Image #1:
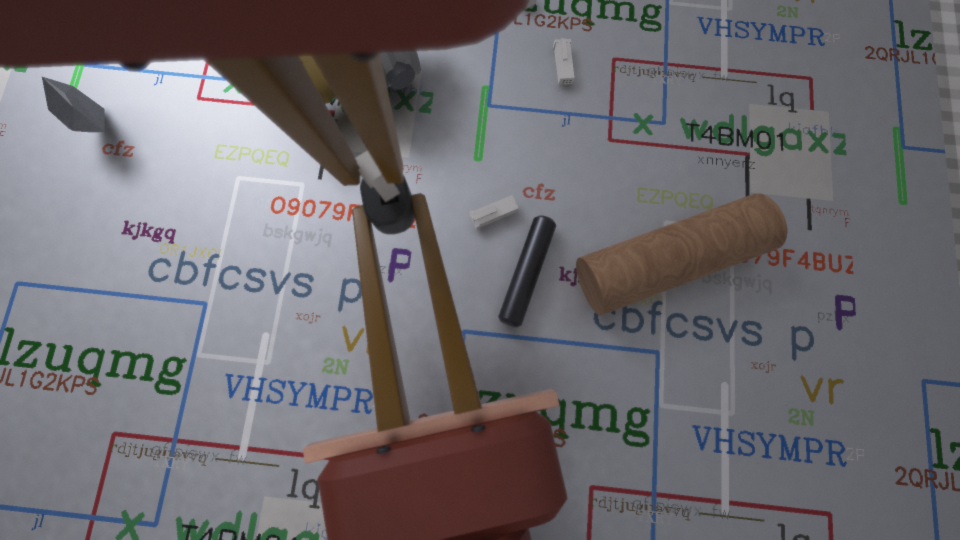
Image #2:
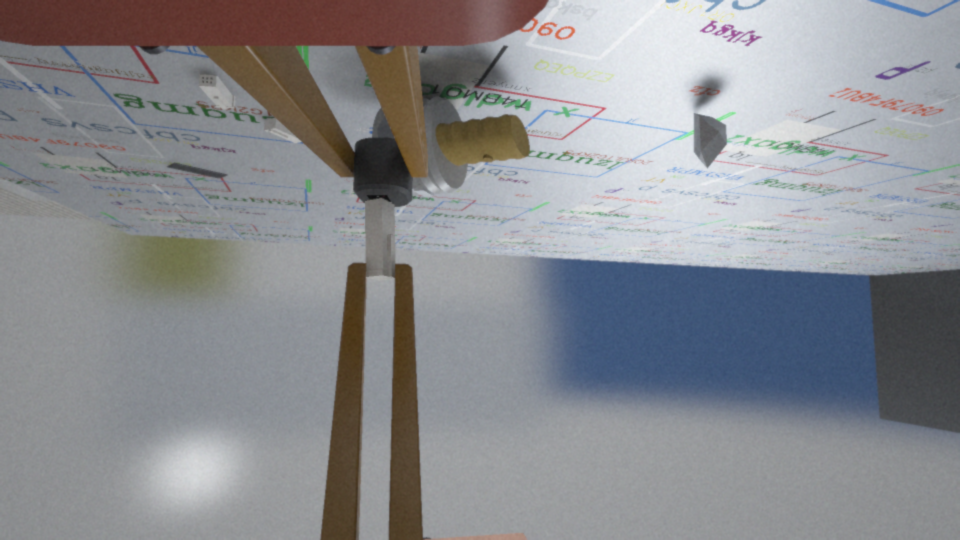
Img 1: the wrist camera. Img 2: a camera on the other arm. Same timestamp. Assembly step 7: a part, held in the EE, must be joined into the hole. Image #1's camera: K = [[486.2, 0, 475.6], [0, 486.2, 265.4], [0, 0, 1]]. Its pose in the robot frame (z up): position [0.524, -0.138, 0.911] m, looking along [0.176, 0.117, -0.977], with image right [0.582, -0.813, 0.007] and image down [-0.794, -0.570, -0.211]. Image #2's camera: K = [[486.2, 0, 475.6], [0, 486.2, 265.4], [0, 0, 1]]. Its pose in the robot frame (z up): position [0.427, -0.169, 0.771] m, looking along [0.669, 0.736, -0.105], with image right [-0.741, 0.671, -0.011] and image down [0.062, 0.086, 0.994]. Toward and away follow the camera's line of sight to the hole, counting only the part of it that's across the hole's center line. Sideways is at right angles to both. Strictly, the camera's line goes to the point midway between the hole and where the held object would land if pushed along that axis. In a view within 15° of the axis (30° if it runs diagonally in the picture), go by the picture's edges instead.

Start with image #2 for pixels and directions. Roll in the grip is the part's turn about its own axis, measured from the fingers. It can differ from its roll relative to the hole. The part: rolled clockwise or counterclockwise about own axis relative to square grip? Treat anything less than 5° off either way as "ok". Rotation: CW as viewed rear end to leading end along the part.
Counterclockwise

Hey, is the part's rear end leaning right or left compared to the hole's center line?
Right

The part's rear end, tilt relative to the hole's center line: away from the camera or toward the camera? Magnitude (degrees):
Toward, 0.6°

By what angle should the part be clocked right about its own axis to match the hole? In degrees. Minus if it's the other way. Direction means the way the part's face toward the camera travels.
19.9

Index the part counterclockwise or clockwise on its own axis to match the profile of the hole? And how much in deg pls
Clockwise, 19.9°

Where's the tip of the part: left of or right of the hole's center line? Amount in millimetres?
Right, 0.2 mm

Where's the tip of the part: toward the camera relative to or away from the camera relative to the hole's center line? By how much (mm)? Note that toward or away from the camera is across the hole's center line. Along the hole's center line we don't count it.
Away, 1.4 mm
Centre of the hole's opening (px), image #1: (388,192)
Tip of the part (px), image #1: (387,188)
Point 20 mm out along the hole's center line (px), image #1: (378,175)
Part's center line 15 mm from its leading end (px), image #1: (378,176)
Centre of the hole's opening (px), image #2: (379,199)
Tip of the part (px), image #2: (380,202)
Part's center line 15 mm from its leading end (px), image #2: (380,245)
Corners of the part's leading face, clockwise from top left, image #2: (364,200), (381,197), (394,203), (378,206)
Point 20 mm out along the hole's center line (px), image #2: (377,257)
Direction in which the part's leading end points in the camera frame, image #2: [-0.04, -0.99, 0.16]
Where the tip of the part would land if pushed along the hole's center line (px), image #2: (380,200)
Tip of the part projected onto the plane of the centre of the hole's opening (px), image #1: (387,189)
